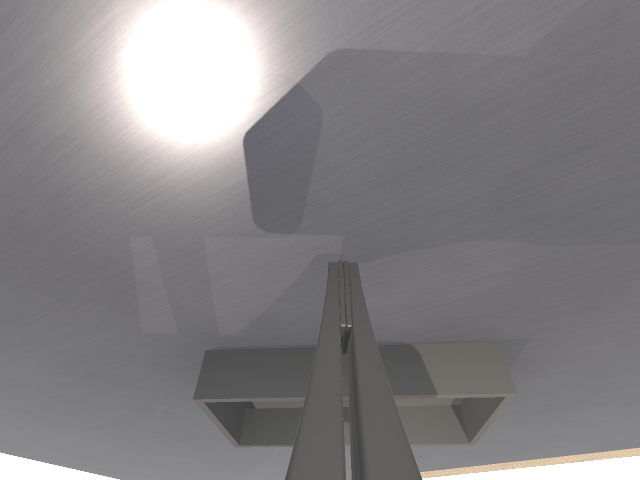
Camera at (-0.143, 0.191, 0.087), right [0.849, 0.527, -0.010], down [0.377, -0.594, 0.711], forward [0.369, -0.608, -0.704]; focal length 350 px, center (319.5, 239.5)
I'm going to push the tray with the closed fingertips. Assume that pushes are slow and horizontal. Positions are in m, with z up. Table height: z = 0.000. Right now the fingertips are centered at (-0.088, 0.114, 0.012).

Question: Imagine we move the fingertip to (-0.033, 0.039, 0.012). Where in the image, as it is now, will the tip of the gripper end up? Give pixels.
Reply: (347, 386)

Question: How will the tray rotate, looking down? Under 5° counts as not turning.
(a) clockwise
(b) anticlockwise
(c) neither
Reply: c

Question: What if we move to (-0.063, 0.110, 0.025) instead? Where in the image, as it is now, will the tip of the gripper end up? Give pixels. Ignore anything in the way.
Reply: (395, 337)
